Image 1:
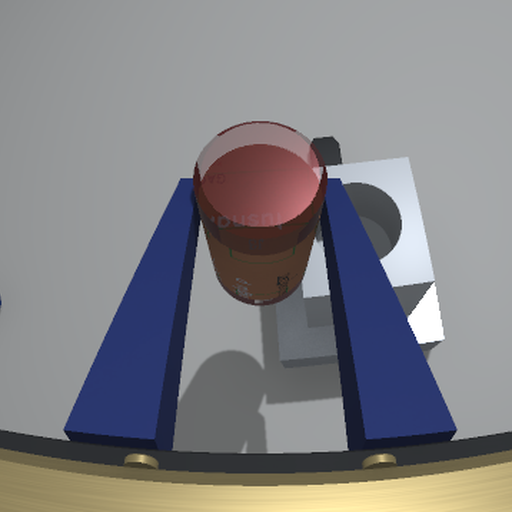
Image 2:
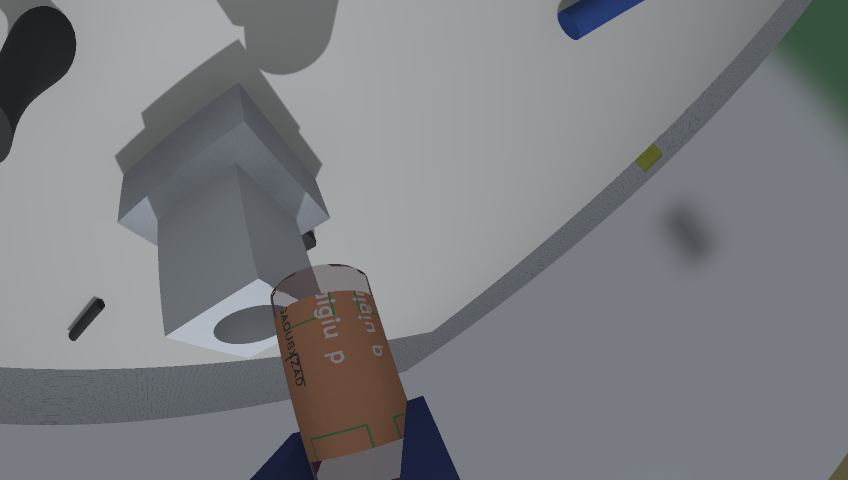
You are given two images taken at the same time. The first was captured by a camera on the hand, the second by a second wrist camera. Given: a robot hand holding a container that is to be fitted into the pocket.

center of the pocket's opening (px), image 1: (357, 222)
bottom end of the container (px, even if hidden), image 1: (260, 263)
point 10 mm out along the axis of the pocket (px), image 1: (358, 211)
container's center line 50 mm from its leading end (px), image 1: (260, 200)
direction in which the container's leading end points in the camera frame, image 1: [0.00, 0.49, 0.87]
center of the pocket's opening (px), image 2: (254, 326)
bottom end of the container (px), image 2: (318, 286)
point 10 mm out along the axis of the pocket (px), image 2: (261, 349)
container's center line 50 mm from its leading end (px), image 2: (362, 441)
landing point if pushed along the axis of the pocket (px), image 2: (313, 271)
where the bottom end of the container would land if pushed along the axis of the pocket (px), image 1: (262, 267)
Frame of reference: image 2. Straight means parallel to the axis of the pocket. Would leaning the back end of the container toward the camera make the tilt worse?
No
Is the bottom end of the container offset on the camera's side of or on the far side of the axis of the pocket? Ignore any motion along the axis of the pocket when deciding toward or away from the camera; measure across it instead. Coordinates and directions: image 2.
camera's side
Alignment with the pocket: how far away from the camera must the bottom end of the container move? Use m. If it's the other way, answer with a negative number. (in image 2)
0.0285
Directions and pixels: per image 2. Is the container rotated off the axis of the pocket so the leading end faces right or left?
right
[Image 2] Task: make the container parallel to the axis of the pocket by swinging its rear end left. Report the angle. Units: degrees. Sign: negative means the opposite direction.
-6
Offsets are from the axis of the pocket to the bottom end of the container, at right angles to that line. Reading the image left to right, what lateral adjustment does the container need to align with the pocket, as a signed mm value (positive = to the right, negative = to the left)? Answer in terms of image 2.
-26.2 mm
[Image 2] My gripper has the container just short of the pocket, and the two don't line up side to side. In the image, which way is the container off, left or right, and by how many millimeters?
Right, 26.2 mm
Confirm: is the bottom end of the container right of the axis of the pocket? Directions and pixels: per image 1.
no
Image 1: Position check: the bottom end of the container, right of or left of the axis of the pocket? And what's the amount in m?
left, 0.0358 m
